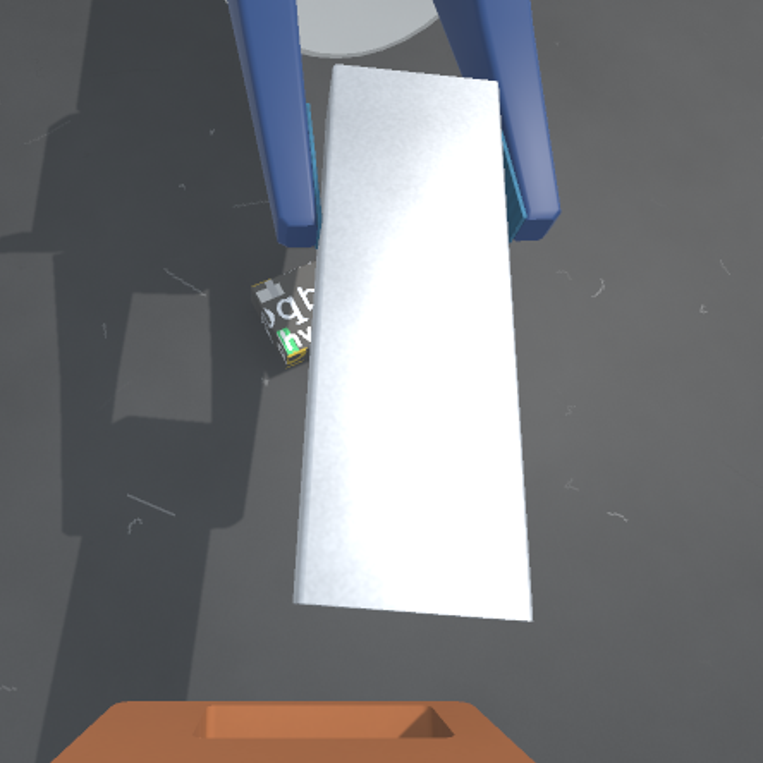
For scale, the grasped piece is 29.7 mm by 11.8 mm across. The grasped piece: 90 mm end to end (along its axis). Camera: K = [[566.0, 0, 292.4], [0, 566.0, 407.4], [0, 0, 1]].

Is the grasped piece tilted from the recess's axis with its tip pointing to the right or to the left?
Left
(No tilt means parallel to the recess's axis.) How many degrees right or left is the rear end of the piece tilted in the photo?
3° right.
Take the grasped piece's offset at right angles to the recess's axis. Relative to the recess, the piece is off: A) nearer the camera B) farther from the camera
B
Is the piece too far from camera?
Yes
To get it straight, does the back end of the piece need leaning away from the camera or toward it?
Toward the camera
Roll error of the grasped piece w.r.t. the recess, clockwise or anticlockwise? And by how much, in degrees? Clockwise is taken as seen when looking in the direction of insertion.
3° anticlockwise
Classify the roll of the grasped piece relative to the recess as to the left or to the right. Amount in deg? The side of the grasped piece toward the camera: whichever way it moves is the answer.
3° right
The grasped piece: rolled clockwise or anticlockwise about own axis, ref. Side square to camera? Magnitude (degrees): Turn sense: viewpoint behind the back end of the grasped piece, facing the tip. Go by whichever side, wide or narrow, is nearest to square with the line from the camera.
14° anticlockwise
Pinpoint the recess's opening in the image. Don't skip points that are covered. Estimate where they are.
(321, 720)
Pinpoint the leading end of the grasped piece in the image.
(405, 612)
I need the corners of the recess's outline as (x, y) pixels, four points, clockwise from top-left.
(207, 705), (430, 705), (457, 737), (190, 737)
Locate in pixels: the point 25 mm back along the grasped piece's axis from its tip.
(406, 433)
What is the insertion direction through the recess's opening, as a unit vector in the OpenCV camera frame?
[0.00, 0.97, -0.22]
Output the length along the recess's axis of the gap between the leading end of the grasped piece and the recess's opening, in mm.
12.9
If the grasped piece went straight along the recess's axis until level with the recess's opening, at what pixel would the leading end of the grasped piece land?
(410, 718)
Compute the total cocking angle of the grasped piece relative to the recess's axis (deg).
8
